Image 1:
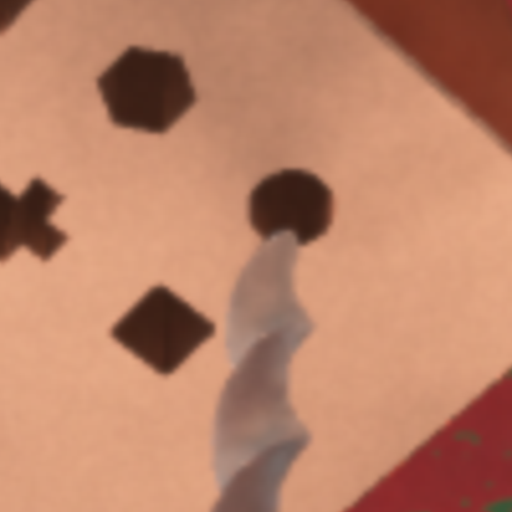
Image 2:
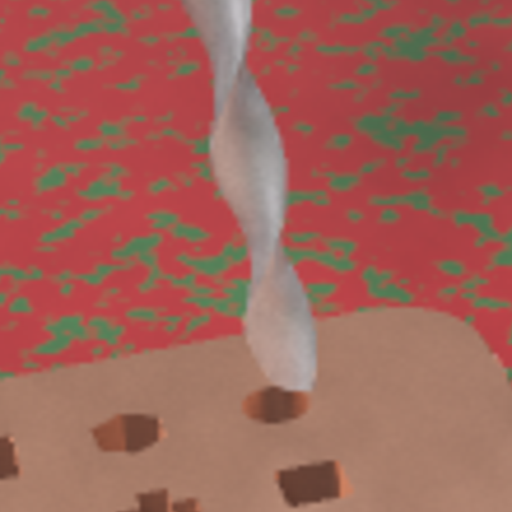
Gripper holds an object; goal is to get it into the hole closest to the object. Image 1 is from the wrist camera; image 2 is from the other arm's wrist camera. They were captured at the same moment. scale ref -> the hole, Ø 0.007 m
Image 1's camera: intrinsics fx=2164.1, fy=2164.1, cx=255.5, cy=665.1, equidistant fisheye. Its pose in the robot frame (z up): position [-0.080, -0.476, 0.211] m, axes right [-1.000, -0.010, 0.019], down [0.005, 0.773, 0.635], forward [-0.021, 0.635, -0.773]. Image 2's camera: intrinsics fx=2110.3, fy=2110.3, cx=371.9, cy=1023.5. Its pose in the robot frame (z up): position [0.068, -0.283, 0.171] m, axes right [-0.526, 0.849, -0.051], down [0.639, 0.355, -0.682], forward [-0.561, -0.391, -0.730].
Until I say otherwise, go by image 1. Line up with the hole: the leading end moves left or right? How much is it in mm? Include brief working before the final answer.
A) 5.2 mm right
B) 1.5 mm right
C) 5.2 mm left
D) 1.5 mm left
Leading end at x=275, y=267, hole at x=291, y=208
Gap along the axis ≈ 4.3 mm
Pushed straight in, it lands at x=274, y=241
Its miss has a component of 19.3 px left
Scale that way ≈ 12.62 px/mm
Offset = 19.3 / 12.62 = 1.5 mm
So: B
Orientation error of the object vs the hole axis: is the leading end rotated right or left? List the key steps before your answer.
Leading end at x=275, y=267
30 mm back along its center line: x=260, y=457
If it were straight, that would be at x=287, y=485
The difference has a component of 25.6 px left
At about 15.11 px/mm, that's 25.6 / 15.11 = 1.7 mm
Its back end leans asin(1.7 / 30) = 3° that way, so its leading end points right
So: Right
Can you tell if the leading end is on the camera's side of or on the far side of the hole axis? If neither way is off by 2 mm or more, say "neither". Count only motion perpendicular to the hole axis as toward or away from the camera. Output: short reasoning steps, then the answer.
Image 1: leading end at x=275, y=267, hole at x=291, y=208
Image 2: leading end at x=289, y=379, hole at x=275, y=404
Let g be the gap along the axis, d the offset away from image 1's camera, and s the offset to the right in image 1
s ≈ -1.5 mm
In image 1 it looks 4.5 mm out along the axis: 0.46 g + 0.89 d + 0.01 s = 4.5
In image 2 it looks 2.3 mm out along the axis: 0.86 g - 0.27 d + 0.43 s = 2.3
Solving: g = 4.3 mm, d = 2.8 mm
So: Far side
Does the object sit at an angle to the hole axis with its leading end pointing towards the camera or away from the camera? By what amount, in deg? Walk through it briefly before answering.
If it were straight, the object would be seen about 29° from end-on
It's seen about 25° from end-on
Its back end leans 29 - 25 = 4° towards the camera, so its leading end points away from the camera
So: 4 deg away
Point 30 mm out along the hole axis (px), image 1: x=306, y=412
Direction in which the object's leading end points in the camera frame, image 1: [0.04, -0.58, 0.82]
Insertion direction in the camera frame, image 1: [-0.02, -0.63, 0.77]
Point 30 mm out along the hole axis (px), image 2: x=248, y=109
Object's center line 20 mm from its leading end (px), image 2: x=252, y=185
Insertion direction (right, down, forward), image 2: [0.05, 0.68, 0.73]
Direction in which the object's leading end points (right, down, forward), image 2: [0.14, 0.66, 0.73]
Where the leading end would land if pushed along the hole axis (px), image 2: x=293, y=417
